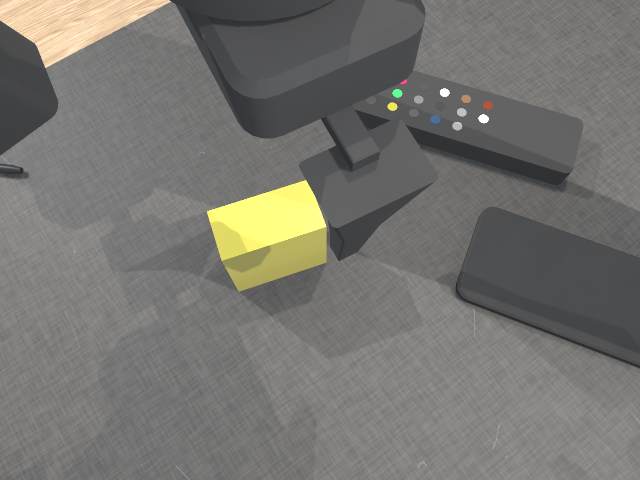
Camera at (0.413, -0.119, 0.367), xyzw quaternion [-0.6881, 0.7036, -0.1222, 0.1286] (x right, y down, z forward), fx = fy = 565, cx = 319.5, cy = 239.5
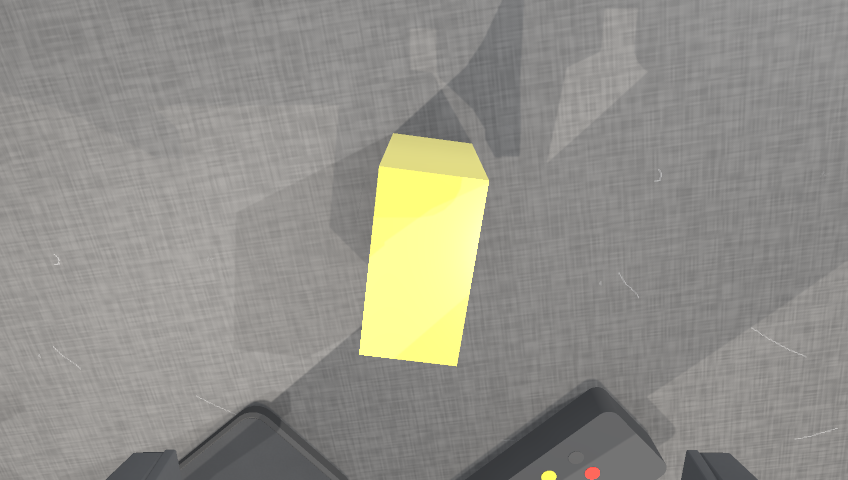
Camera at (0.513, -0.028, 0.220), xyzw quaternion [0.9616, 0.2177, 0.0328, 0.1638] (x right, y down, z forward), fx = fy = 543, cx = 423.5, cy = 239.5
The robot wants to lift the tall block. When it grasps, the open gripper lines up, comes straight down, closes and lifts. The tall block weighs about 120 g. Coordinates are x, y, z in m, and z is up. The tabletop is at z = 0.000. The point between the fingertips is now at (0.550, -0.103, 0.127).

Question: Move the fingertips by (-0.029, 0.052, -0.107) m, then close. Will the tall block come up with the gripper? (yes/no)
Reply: no

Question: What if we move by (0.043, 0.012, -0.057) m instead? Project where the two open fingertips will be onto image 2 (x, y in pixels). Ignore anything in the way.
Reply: (398, 357) and (737, 356)

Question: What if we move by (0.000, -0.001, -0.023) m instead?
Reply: (218, 404) and (638, 404)
